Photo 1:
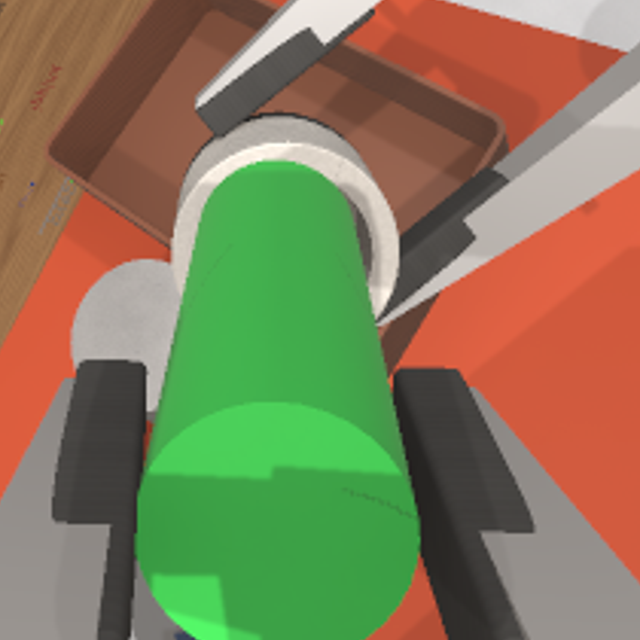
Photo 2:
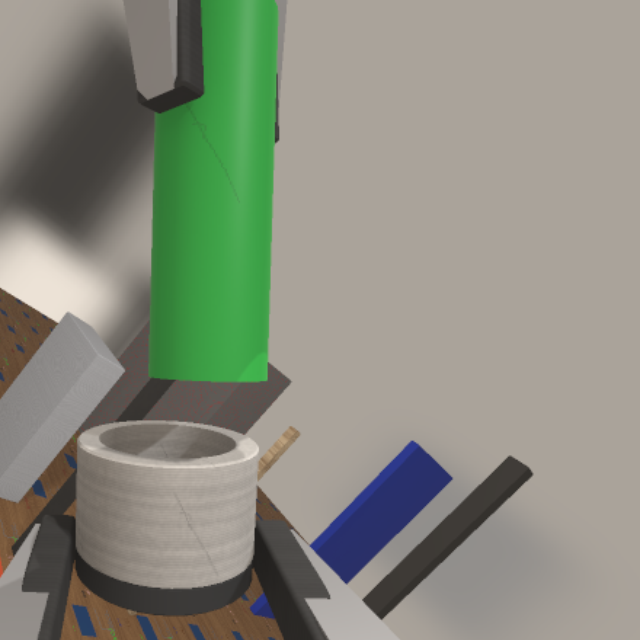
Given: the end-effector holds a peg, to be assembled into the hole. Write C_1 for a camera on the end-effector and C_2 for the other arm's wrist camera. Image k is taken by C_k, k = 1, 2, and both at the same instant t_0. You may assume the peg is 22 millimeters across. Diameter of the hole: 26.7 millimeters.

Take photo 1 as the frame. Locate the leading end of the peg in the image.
[276, 235]
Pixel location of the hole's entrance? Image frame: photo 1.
[285, 255]
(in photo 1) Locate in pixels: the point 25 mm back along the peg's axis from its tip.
[276, 311]
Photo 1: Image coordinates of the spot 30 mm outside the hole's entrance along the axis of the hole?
[299, 334]
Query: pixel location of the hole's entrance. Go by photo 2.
[166, 438]
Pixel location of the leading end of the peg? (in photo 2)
[206, 377]
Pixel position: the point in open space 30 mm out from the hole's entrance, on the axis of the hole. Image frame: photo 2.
[172, 284]
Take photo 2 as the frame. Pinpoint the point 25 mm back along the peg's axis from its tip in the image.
[210, 244]
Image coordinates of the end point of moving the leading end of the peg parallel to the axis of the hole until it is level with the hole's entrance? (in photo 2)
[203, 443]
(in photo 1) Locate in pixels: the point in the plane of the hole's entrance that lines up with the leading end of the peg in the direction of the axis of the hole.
[272, 210]
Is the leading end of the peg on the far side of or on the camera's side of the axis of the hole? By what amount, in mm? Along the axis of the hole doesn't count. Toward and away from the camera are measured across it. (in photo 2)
1.9 mm to the camera's side
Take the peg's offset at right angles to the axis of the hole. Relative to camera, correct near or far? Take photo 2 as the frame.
Far
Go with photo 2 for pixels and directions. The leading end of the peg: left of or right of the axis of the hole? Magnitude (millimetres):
7.2 mm right
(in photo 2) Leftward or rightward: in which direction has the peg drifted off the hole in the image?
Rightward
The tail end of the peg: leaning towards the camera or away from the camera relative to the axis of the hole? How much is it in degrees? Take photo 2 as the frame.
4 degrees away
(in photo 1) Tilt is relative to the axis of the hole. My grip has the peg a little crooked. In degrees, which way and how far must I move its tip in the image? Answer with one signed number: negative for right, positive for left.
3°
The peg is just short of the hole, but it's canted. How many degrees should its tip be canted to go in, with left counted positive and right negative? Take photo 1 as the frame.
+3°
